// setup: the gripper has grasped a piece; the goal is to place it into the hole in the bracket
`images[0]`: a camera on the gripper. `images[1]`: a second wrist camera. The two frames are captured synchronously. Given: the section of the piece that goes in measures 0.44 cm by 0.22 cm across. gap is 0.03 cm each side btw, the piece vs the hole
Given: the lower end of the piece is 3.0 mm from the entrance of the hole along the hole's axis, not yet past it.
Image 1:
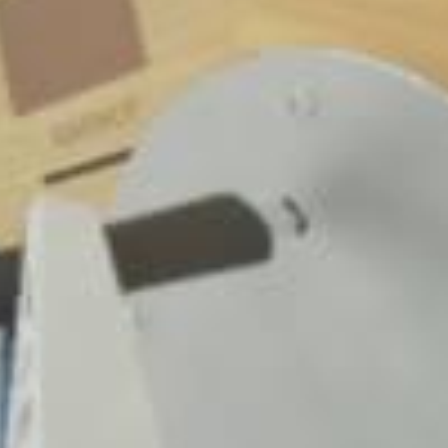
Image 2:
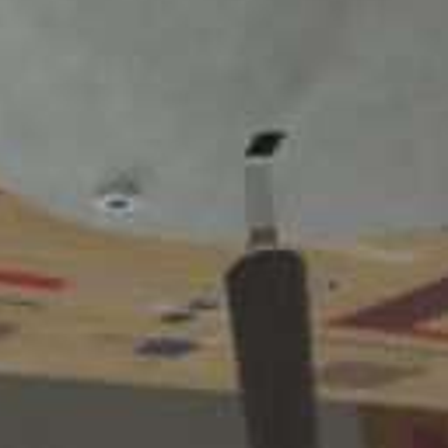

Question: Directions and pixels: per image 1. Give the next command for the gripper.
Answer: Twist the piece 10° clockwise, as seen from its tail end. Move the piece 2 mm farther from the camera. Then guide it straight in.
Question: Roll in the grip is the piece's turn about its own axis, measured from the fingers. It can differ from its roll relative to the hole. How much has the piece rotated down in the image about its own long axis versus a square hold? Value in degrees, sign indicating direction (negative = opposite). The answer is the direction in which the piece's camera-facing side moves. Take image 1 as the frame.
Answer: -2
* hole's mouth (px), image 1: [293, 216]
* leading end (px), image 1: [286, 216]
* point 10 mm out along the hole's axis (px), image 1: [243, 228]
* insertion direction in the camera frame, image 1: [0.78, -0.06, 0.63]
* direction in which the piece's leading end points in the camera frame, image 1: [0.76, -0.06, 0.65]
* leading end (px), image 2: [254, 174]
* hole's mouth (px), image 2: [264, 144]
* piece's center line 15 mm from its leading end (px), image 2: [271, 335]
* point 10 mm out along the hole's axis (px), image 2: [277, 250]
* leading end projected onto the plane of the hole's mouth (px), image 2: [251, 142]
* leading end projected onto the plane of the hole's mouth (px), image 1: [301, 212]
